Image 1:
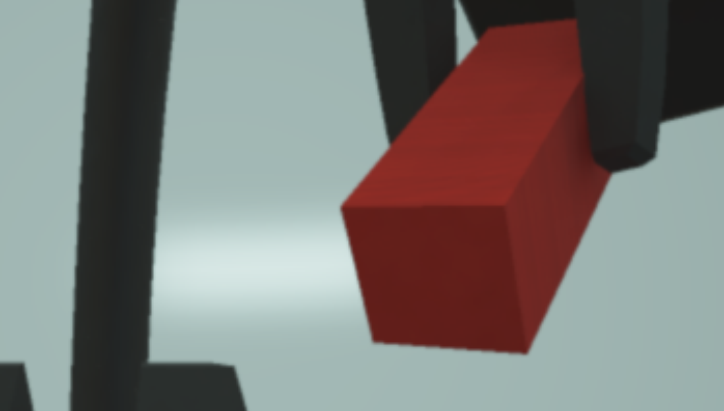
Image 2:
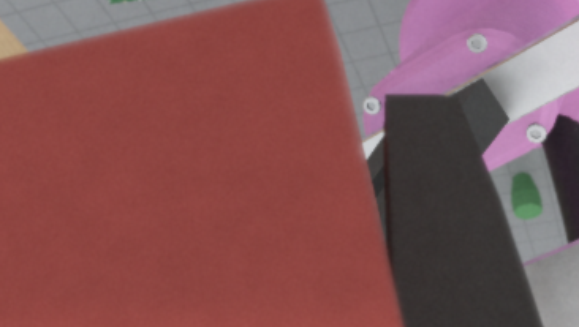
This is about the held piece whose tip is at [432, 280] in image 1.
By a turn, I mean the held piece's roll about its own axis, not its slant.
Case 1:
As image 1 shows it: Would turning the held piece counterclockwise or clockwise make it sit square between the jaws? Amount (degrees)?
Counterclockwise, 13 deg

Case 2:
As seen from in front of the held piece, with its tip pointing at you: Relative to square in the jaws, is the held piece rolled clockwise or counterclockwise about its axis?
Clockwise

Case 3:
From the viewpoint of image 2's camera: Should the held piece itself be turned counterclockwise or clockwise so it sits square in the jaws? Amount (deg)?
Clockwise, 13 deg

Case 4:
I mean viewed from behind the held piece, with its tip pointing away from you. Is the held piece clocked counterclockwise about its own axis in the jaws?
Yes
